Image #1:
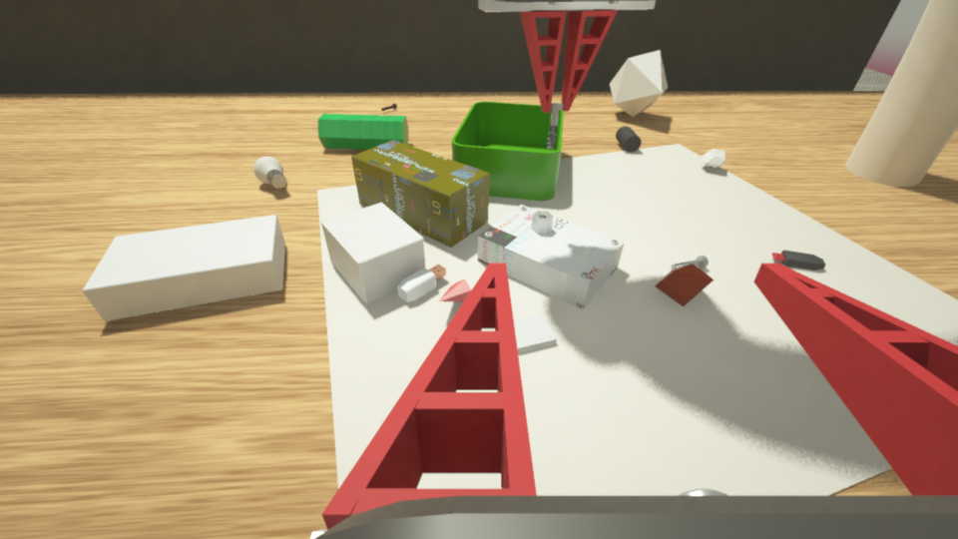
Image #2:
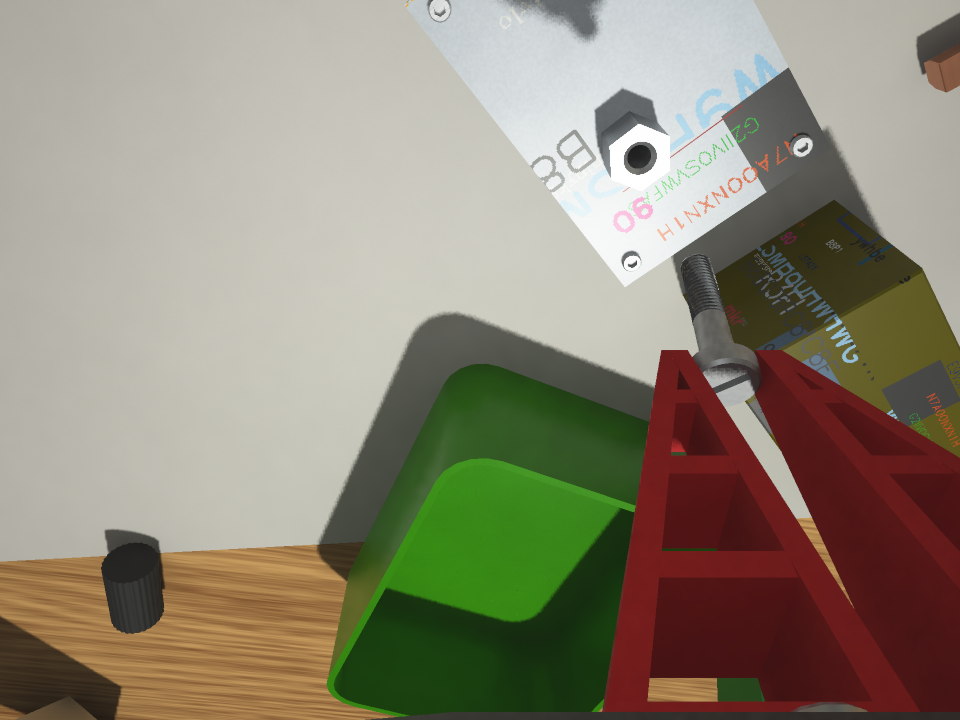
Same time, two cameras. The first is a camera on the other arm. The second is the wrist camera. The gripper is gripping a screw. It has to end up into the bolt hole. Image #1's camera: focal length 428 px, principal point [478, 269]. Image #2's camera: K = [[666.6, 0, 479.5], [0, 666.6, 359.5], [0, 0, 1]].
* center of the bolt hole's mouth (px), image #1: [543, 215]
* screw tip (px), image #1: [550, 147]
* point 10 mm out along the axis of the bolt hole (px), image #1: [544, 203]
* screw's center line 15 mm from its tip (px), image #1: [553, 124]
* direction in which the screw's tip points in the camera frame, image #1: [-0.05, 0.89, 0.45]
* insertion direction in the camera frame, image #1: [-0.02, 0.79, 0.62]
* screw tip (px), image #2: [695, 265]
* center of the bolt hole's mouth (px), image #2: [640, 158]
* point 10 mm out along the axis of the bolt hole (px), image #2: [649, 172]
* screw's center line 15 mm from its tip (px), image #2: [710, 324]
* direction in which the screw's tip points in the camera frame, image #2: [0.08, -0.69, 0.72]
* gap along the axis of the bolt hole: 50.4 mm
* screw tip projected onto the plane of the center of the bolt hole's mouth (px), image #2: [635, 170]
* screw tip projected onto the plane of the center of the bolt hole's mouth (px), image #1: [542, 213]
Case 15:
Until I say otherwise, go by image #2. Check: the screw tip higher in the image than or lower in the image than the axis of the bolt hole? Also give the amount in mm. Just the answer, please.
2.8 mm lower
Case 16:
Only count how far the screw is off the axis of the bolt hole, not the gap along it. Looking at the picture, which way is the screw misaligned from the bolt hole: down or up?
Down
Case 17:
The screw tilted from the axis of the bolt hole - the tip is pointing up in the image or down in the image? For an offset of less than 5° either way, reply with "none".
up
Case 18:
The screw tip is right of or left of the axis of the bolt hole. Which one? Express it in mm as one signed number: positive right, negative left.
-0.6
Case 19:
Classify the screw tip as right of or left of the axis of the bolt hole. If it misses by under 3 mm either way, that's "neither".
neither
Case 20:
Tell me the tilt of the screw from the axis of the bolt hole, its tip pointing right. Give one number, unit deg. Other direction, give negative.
5
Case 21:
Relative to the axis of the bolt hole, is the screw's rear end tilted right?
no
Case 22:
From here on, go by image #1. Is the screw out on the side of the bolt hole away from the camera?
Yes
